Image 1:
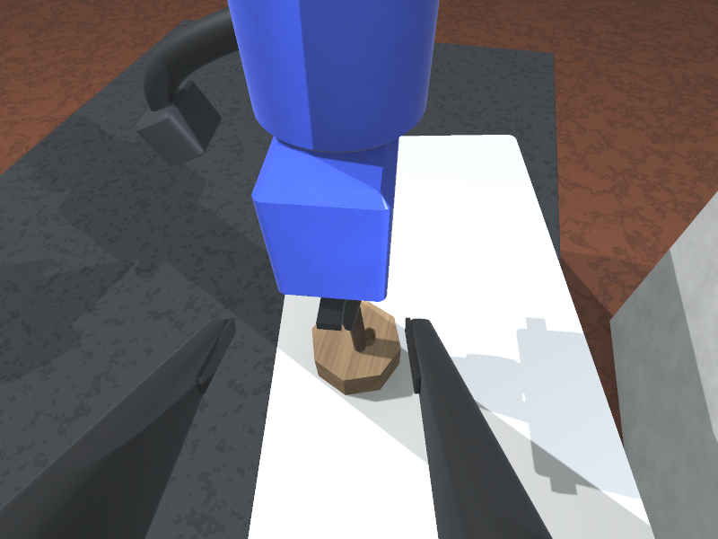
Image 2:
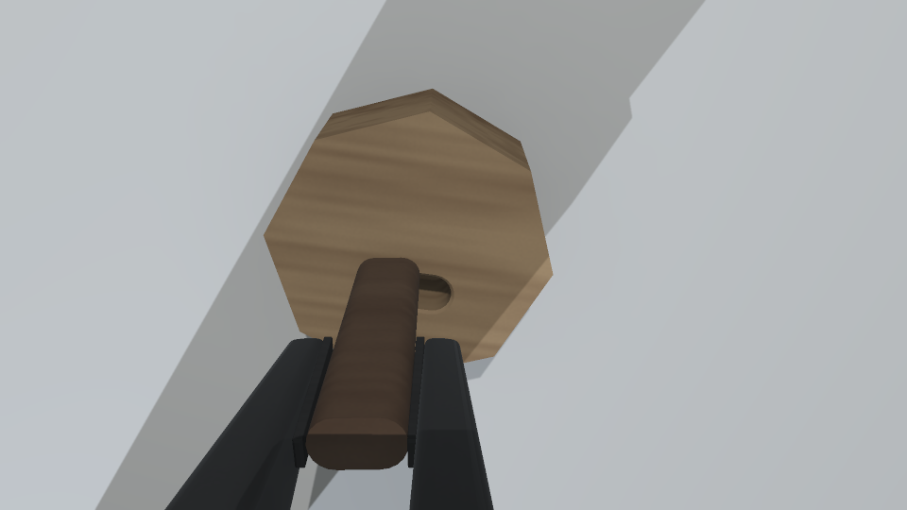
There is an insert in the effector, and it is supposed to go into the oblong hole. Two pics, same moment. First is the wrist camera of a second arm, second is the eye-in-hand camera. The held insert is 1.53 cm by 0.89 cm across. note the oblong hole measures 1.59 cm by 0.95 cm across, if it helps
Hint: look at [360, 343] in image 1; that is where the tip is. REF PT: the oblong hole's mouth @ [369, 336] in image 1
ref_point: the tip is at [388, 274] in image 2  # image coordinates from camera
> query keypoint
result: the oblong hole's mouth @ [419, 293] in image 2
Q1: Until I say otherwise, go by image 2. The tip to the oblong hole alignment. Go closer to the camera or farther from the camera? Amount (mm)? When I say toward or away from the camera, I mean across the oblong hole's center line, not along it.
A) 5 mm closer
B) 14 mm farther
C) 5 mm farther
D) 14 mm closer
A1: C
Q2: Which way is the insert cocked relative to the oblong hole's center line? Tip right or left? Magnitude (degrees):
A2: 0°
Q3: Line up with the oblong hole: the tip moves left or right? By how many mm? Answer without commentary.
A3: right, 8 mm
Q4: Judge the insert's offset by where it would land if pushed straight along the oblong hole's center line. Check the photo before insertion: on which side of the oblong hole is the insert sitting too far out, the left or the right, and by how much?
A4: The left, 8 mm
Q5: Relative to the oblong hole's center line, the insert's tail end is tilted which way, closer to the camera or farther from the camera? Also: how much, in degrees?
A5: closer, 5°
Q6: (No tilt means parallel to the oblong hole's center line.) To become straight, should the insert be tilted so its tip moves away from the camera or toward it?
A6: It should be tilted so its tip moves toward the camera.
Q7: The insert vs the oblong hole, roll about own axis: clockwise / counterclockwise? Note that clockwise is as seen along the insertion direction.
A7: counterclockwise
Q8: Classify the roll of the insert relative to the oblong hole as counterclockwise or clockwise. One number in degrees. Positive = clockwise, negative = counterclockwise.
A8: -9
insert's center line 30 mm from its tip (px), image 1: [355, 321]
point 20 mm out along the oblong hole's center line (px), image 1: [368, 323]
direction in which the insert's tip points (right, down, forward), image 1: [0.10, 0.63, 0.77]
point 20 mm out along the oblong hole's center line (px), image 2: [415, 332]
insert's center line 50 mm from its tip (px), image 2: [370, 371]
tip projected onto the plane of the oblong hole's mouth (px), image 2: [389, 271]
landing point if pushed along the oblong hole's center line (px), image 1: [360, 344]
